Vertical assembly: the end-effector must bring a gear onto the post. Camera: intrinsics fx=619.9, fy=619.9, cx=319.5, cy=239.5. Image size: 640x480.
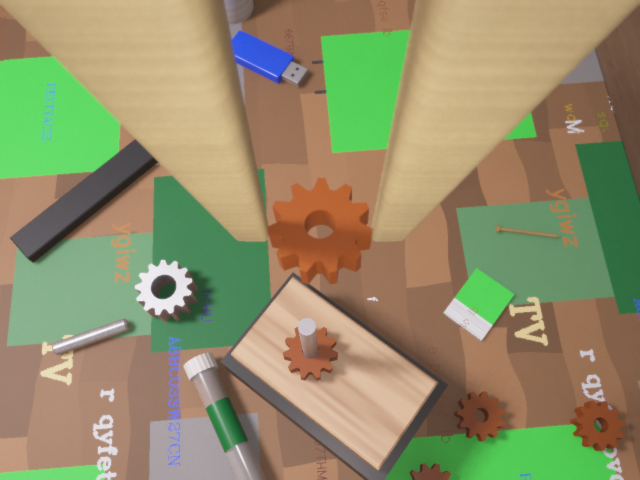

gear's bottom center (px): (321, 238)
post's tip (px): (306, 326)
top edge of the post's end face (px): (306, 317)
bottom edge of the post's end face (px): (306, 335)
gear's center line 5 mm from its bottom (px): (320, 230)
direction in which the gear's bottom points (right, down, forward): [0.04, 0.39, 0.92]
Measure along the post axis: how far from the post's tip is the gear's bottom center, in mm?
Can't tell exactly from nearly end-on: probably 71 to 94 mm. A look from the side would settle it.
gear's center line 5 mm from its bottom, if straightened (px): (320, 230)
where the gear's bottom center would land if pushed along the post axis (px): (324, 320)
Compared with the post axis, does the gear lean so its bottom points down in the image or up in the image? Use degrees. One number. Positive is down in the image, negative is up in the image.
1.5
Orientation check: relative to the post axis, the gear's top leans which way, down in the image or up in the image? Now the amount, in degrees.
1.5° up
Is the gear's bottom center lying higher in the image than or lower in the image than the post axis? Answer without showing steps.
higher
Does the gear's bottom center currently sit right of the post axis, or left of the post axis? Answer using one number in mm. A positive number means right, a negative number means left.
6.2
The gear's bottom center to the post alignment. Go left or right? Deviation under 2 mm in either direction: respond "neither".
left
